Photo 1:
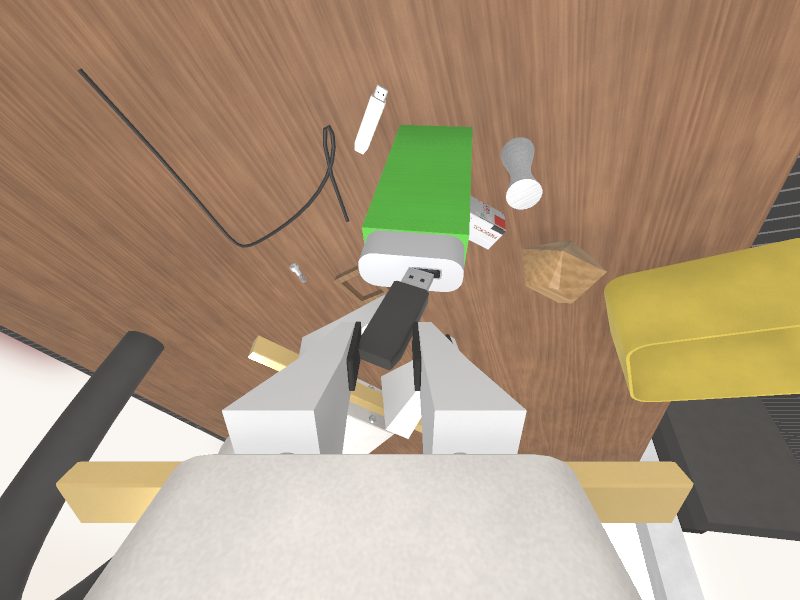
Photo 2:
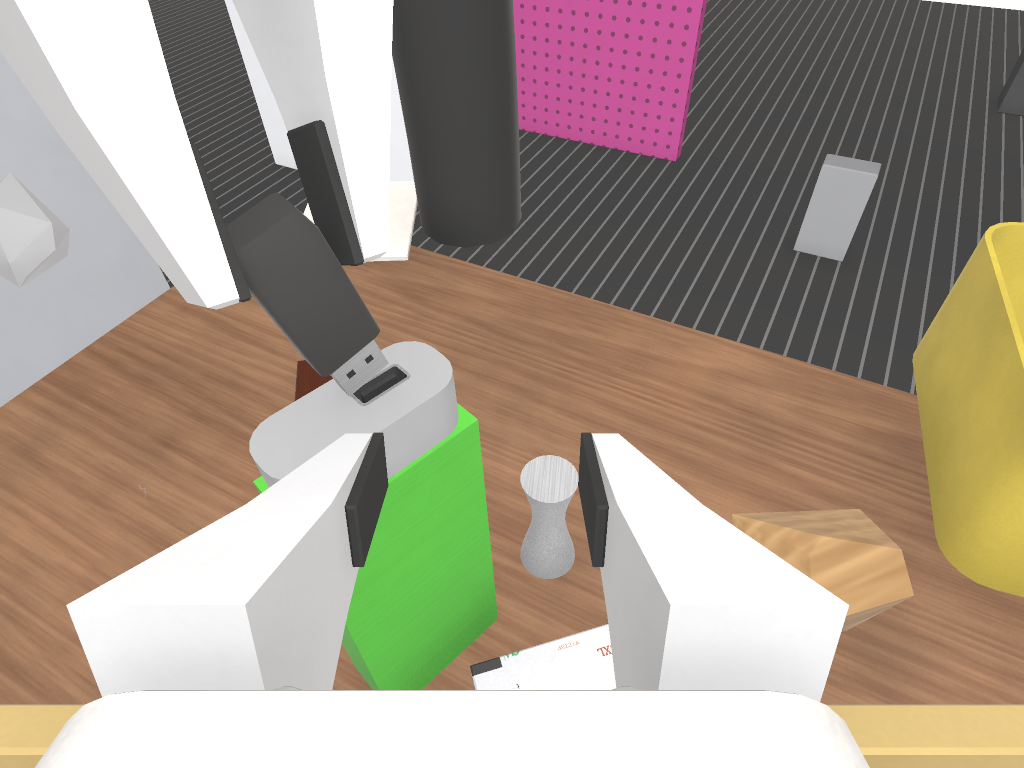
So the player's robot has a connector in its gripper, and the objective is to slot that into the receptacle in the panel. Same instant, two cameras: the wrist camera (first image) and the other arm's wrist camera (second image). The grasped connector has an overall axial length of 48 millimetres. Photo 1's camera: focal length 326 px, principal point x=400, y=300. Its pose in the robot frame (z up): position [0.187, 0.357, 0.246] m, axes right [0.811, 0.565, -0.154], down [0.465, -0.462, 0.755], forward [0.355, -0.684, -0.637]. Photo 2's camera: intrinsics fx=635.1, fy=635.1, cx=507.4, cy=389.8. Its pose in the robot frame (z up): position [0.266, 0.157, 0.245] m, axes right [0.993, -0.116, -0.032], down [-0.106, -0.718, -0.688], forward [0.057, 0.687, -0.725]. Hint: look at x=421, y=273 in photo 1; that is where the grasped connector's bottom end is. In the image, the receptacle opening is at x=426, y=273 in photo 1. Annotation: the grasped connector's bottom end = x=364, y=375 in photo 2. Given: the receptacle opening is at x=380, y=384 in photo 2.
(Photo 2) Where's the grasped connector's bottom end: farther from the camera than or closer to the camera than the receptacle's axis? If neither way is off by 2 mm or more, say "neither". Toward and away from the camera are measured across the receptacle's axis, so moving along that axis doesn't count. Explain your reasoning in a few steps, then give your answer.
Photo 2: tip at x=364, y=375, receptacle at x=380, y=384
Photo 1: tip at x=421, y=273, receptacle at x=426, y=273
Let g be the gap along the axis, d the offset away from photo 2's camera, and s the offset to the right in photo 2
s ≈ -2.9 mm
In photo 2 it looks 2.9 mm out along the axis: 0.72 g + 0.7 d + 0.01 s = 2.9
In photo 1 it looks 0.5 mm out along the axis: 0.71 g - 0.66 d + 0.25 s = 0.5
Solving: g = 2.9 mm, d = 1.2 mm
Final answer: neither
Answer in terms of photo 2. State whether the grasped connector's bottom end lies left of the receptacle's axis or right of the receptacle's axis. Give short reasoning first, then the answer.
Tip at x=364, y=375, receptacle at x=380, y=384
Gap along the axis ≈ 2.9 mm
Pushed straight in, it lands at x=367, y=383
Its miss has a component of 12.5 px left
Scale that way ≈ 4.29 px/mm
Offset = 12.5 / 4.29 = 2.9 mm
Final answer: left
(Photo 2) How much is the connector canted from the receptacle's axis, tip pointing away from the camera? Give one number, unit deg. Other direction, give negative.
7
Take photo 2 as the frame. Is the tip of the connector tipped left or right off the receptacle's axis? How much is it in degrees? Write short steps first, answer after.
Tip at x=364, y=375
30 mm back along its center line: x=304, y=290
If it were straight, that would be at x=335, y=269
The difference has a component of 35.0 px left
At about 5.19 px/mm, that's 35.0 / 5.19 = 6.7 mm
Its rear end leans asin(6.7 / 30) = 13° that way, so its tip points right
Final answer: right, 13°
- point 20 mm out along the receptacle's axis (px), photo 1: x=421, y=306
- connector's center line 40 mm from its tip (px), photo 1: x=383, y=342
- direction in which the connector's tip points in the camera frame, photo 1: [0.40, -0.71, 0.58]
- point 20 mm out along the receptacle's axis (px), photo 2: x=363, y=319
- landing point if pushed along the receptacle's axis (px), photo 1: x=421, y=269
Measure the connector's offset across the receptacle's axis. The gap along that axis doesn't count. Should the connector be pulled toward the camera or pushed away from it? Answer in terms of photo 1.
pushed
